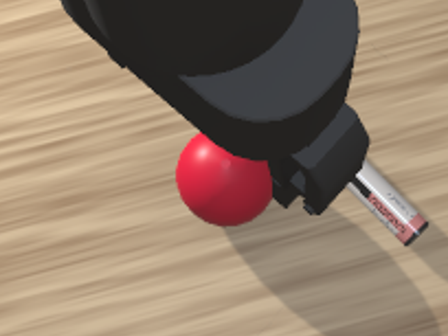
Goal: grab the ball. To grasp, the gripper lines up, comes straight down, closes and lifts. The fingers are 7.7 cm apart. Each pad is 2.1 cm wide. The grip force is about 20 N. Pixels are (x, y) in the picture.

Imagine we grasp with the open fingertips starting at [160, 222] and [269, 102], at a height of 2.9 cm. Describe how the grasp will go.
It's held firmly, and lifts cleanly.
